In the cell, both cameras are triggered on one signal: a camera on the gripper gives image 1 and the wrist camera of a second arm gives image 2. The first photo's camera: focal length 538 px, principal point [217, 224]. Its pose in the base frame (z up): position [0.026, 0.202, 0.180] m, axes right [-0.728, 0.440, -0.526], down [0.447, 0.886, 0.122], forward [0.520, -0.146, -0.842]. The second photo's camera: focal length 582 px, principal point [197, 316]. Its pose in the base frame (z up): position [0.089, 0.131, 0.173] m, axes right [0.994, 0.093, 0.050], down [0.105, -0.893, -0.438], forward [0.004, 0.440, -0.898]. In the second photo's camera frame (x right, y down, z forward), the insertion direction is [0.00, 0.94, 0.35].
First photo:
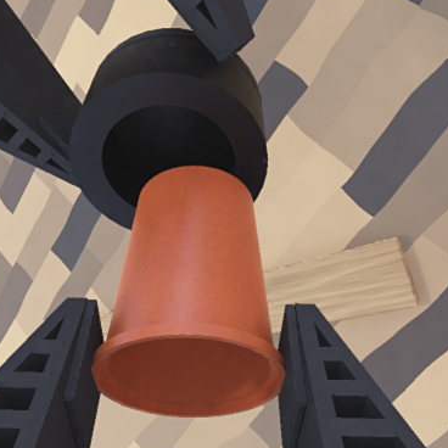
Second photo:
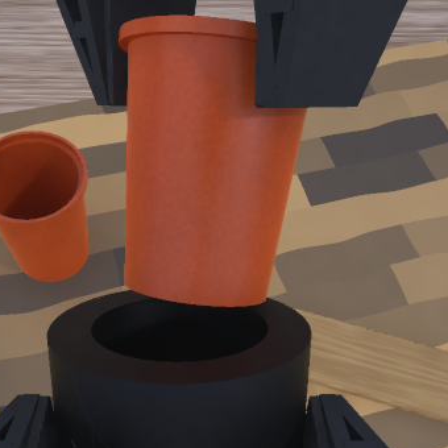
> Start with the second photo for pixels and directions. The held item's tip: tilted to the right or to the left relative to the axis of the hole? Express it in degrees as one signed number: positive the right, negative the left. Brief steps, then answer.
Tip at [195, 289]
30 mm back along its center line: [216, 110]
If it were straight, that would be at [195, 108]
The difference has a component of 21.4 px to the right
At about 6.21 px/mm, that's 21.4 / 6.21 = 3.4 mm
Its back end leans asin(3.4 / 30) = 7° that way, so its tip points to the left
=> -7

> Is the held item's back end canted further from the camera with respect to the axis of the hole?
Yes

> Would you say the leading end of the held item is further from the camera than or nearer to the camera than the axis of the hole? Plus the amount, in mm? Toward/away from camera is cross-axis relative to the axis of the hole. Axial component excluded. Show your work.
The second photo: tip at [195, 289], hole at [179, 324]
The first photo: tip at [196, 207], hole at [169, 165]
Let g be the gap along the axis, d the offset away from the second photo's camera, and s the offset to the right in the second photo
s ≈ 2.7 mm
In the second photo it looks 6.2 mm out along the axis: 0.93 g + 0.36 d - 0.01 s = 6.2
In the first photo it looks 7.0 mm across the axis (right is positive): 0.82 d - 0.57 s = 7.0
Solving: g = 2.7 mm, d = 10.4 mm
=> Further, 10.4 mm

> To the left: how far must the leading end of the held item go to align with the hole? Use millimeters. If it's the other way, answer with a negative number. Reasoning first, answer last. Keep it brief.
Tip at [195, 289], hole at [179, 324]
Gap along the axis ≈ 2.6 mm
Pushed straight in, it lands at [195, 303]
Its miss has a component of 15.9 px to the right
Scale that way ≈ 5.91 px/mm
Offset = 15.9 / 5.91 = 2.7 mm
=> 2.7
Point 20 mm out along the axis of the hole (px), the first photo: [160, 227]
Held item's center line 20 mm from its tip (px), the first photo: [192, 284]
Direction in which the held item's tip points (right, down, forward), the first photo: [0.00, -0.76, 0.65]
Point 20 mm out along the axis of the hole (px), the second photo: [178, 199]
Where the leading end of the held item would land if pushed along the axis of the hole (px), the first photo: [196, 199]

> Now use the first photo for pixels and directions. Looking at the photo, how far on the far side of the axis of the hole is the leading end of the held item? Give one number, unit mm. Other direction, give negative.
8.4

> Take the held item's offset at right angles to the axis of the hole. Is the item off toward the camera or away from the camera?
away from the camera
